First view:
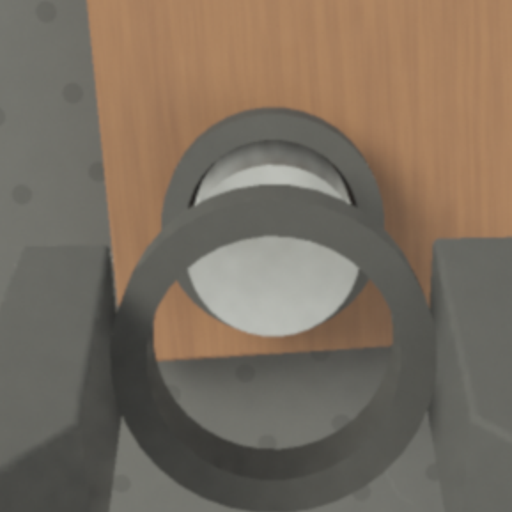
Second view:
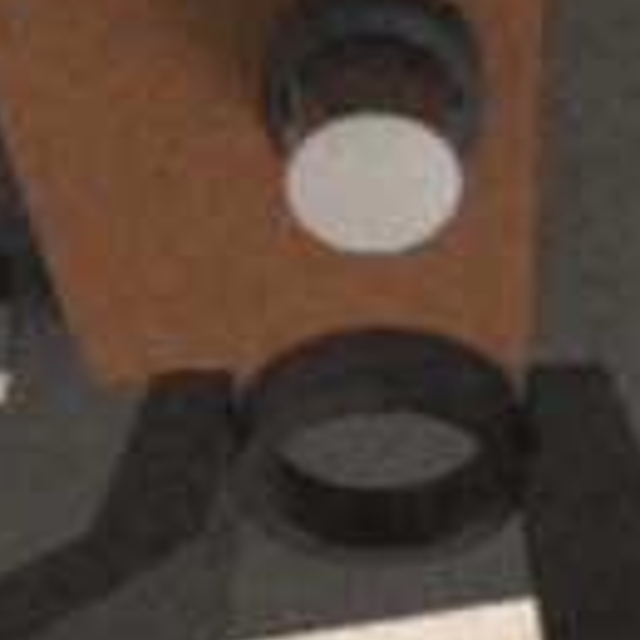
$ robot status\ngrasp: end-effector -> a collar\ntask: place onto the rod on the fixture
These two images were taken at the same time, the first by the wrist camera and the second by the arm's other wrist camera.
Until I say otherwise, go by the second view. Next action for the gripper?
It's lined up and straight, so push it straight on.
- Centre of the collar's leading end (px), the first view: [272, 336]
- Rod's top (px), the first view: [273, 252]
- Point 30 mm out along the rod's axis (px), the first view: [274, 312]
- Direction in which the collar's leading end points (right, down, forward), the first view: [0.01, -0.28, 0.96]
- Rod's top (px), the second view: [373, 187]
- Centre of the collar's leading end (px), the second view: [379, 422]
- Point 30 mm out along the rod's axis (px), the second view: [376, 357]
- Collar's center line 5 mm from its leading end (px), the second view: [380, 458]
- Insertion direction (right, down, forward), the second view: [0.00, -0.79, 0.62]
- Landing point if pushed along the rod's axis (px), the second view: [375, 187]
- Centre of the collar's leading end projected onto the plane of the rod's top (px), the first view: [271, 251]
